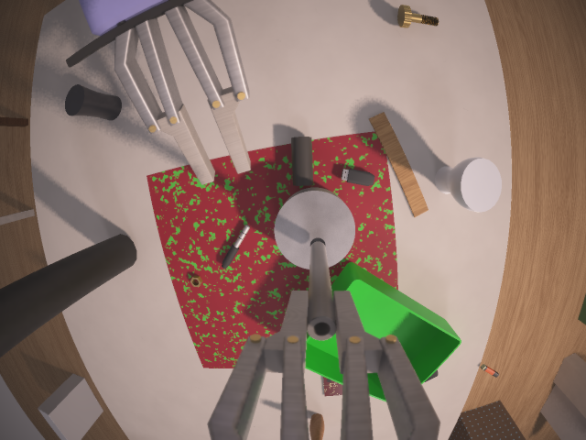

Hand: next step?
It's lined up and straight, so slide it straight in.
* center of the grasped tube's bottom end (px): (318, 248)
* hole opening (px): (317, 245)
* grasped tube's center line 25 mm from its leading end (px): (318, 257)
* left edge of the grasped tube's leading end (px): (310, 249)
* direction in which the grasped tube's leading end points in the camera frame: [0.07, -0.19, 0.98]
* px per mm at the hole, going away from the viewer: 1.0
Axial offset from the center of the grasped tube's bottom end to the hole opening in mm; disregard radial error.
Can't tell exactly from this far: about 0 to 26 mm. A closer look would help.
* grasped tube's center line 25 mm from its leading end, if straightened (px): (318, 257)
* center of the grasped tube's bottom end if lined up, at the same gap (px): (318, 248)
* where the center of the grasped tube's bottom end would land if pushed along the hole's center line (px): (317, 245)
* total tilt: 0 degrees
